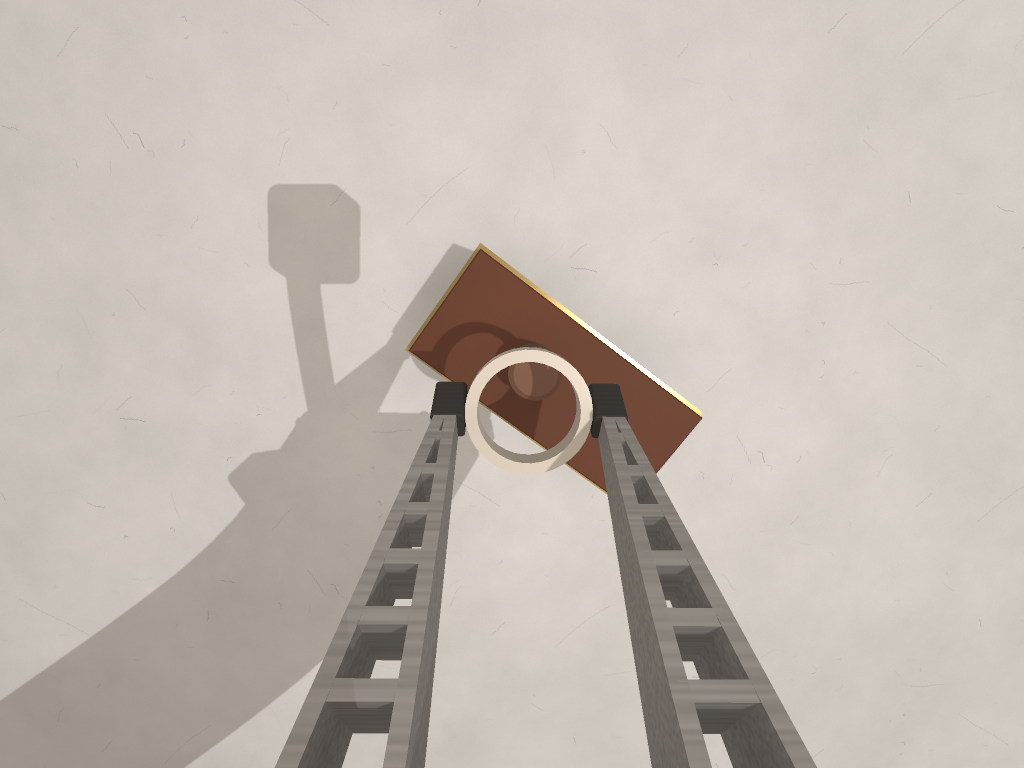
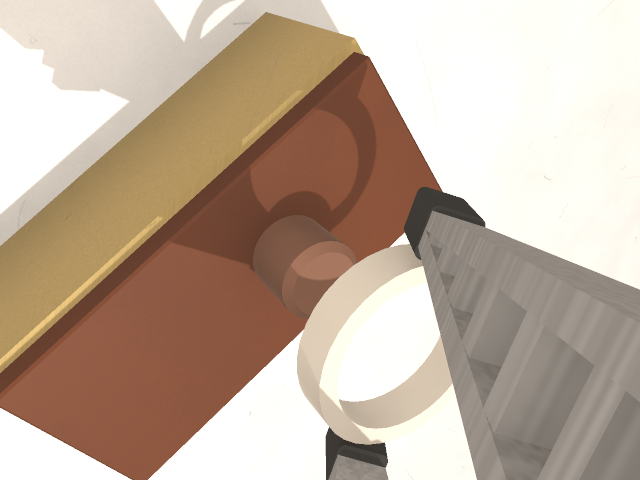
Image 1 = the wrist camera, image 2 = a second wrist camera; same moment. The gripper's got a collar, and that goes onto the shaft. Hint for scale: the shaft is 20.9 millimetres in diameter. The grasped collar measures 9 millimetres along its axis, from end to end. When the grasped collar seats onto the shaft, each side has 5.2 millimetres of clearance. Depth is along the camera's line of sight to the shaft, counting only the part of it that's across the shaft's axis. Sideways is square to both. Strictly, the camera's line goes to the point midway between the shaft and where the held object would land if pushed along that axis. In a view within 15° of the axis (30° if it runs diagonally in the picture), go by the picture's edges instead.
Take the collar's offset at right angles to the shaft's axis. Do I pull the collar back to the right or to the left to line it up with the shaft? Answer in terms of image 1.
right
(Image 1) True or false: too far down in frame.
True
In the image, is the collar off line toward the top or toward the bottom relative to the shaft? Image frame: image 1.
Toward the bottom
